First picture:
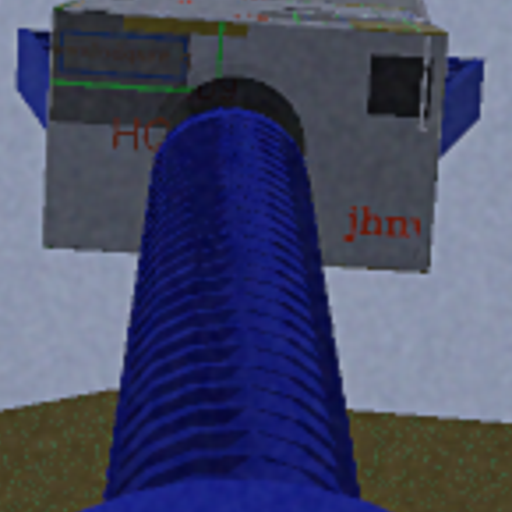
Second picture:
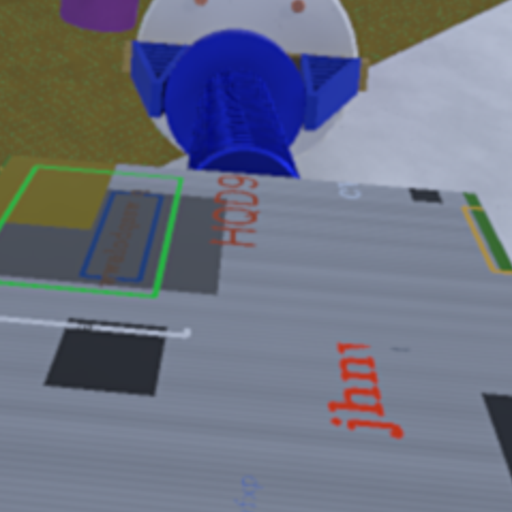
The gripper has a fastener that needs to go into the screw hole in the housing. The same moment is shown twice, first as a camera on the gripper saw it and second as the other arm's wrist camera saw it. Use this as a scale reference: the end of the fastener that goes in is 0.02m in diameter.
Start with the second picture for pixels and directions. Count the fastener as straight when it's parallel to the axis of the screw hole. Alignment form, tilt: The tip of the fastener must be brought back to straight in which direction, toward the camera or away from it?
The tip must be brought back 11° away from the camera.

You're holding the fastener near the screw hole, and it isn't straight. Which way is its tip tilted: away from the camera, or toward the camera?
toward

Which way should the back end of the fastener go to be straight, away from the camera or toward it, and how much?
Toward the camera, 11 degrees.

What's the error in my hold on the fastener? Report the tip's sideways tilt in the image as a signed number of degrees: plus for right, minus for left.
2°

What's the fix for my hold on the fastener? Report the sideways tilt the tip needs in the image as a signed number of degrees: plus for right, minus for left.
-2°
